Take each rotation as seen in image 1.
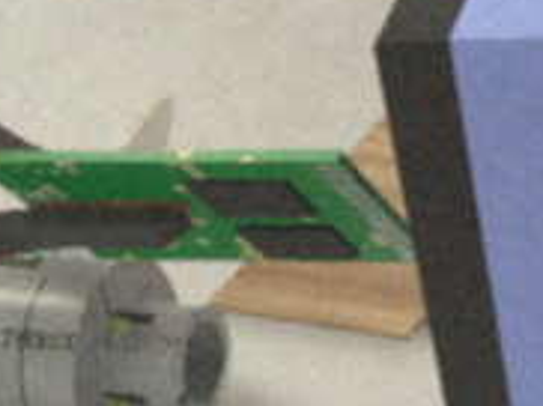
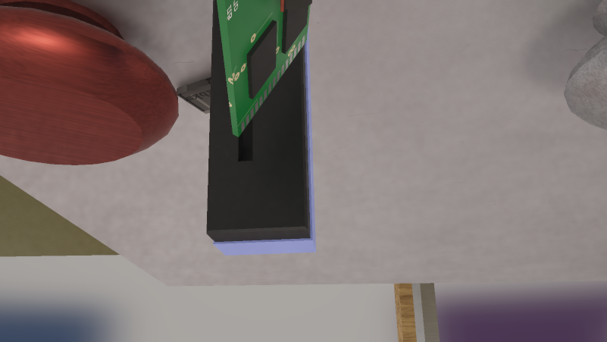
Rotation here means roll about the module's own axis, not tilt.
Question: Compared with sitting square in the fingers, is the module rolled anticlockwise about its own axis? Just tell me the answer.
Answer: yes
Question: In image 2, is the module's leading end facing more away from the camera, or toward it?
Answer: away
